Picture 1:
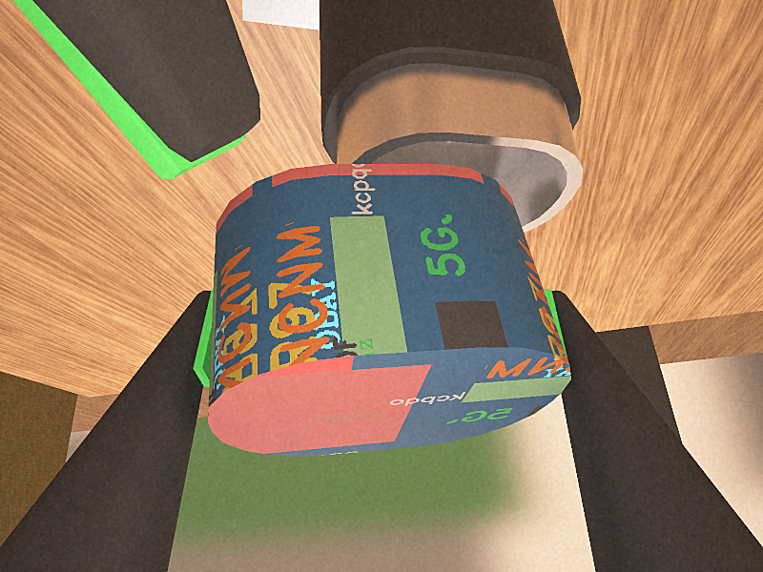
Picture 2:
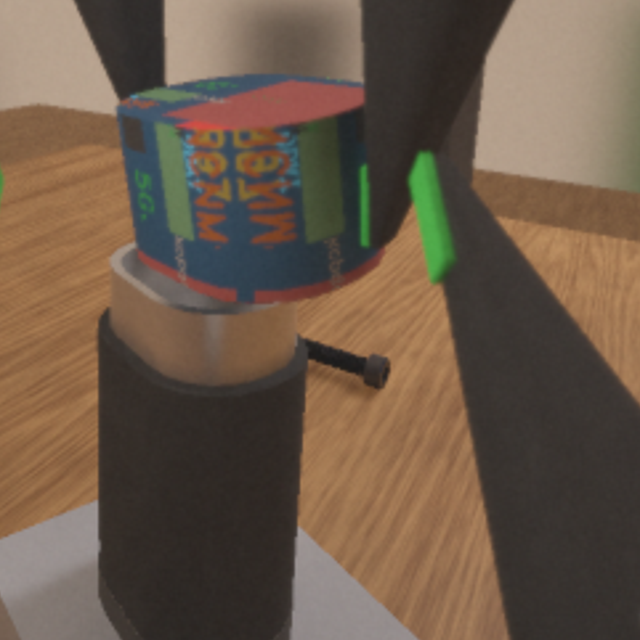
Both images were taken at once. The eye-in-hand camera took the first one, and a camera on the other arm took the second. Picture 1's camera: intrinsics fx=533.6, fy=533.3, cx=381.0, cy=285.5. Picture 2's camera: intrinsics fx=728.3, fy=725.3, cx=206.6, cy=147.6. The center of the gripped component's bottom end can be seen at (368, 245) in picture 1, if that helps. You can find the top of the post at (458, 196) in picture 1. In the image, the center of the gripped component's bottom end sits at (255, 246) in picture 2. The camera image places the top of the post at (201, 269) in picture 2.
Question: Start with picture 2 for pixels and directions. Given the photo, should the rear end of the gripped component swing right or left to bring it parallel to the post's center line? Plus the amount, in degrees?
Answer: right, 8°
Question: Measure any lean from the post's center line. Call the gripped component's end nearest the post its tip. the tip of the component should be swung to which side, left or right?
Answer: left
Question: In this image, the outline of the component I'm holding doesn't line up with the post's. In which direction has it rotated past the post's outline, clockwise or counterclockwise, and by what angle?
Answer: Counterclockwise, 3°.
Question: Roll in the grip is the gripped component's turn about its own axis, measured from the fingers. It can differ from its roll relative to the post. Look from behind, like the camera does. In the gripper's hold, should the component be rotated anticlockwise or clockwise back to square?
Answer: It should be rotated anticlockwise by 7 degrees.
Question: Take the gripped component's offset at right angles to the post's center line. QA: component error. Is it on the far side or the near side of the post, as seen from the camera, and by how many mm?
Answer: Near side, 14.8 mm
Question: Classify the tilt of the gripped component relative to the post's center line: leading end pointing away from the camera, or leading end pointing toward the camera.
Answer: away
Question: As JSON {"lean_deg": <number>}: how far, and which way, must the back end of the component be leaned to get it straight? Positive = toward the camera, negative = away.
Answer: {"lean_deg": -3}
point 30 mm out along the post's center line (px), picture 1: (479, 338)
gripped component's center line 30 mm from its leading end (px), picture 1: (391, 400)
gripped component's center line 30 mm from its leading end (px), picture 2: (240, 105)
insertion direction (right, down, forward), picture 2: [-0.03, 0.97, 0.22]
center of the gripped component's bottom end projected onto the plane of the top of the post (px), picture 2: (252, 298)
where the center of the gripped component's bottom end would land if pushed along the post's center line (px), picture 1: (365, 192)
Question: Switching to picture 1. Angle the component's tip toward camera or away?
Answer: toward
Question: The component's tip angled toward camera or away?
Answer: away
